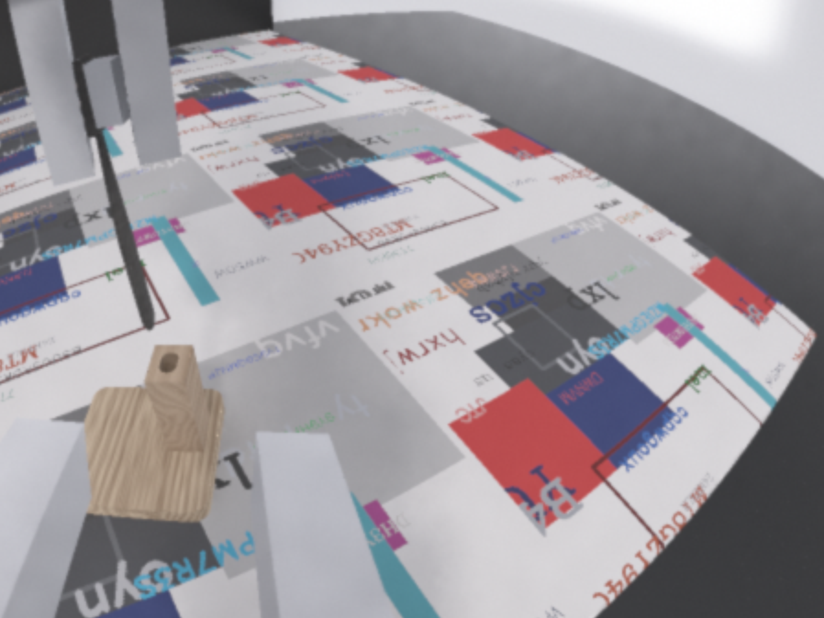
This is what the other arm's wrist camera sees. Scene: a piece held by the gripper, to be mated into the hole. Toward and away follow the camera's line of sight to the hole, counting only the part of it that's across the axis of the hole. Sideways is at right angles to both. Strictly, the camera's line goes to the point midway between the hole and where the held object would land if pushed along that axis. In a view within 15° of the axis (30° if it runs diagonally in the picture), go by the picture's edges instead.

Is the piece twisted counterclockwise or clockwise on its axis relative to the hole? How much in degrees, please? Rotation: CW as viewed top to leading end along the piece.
Hard to tell from this view: somewhere between 6 degrees clockwise and 26 degrees counterclockwise. A closer look or another angle would help.
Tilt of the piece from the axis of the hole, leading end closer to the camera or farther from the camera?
Closer
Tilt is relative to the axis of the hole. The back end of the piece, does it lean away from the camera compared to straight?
Yes
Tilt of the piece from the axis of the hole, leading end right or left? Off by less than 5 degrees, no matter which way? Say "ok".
ok
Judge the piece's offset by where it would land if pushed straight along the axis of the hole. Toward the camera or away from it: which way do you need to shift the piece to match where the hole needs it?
Away
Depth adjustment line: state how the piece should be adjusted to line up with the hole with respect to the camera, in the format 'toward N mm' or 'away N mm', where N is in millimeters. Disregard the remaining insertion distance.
away 5 mm
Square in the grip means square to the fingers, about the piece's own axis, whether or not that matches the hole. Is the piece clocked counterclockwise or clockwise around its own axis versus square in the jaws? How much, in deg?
Can't tell exactly from this view: somewhere between 45 degrees clockwise and 13 degrees clockwise. A closer look or another angle would help.
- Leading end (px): (150, 326)
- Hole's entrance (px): (168, 362)
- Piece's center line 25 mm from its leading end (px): (136, 276)
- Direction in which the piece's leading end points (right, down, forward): [0.07, 0.73, 0.68]
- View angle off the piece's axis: 52 degrees
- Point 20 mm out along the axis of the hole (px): (159, 330)
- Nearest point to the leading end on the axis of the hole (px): (156, 317)
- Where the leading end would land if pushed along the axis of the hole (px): (164, 371)
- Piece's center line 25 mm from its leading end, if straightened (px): (137, 277)
